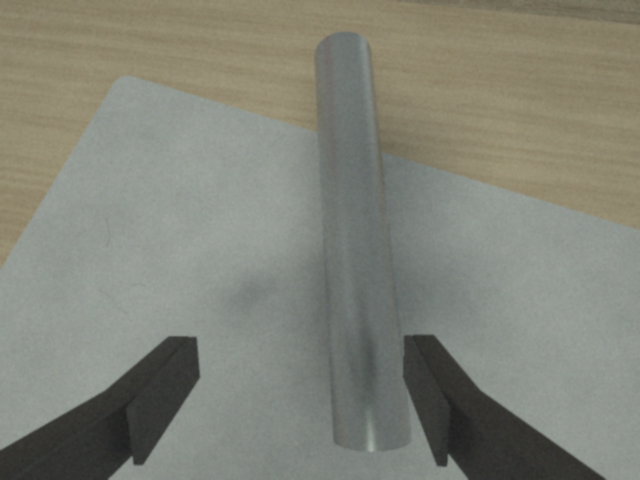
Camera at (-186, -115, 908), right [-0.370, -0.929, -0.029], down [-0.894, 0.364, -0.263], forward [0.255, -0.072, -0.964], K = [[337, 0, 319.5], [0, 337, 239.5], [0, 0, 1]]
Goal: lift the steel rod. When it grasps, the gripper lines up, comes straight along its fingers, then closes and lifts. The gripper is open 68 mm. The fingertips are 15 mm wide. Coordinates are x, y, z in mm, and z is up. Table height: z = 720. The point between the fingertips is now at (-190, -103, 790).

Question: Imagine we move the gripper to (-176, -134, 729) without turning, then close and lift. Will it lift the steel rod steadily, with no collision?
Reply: No.

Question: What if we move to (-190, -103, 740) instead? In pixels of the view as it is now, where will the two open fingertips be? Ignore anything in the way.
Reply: (238, 349) and (380, 348)

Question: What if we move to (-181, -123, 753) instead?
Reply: (266, 314) and (418, 313)

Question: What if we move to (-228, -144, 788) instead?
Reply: (357, 425) and (573, 425)

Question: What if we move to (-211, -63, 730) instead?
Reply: (178, 422) and (318, 422)

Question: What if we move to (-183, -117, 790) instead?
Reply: (232, 320) and (432, 319)

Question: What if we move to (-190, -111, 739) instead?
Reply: (255, 342) and (397, 341)
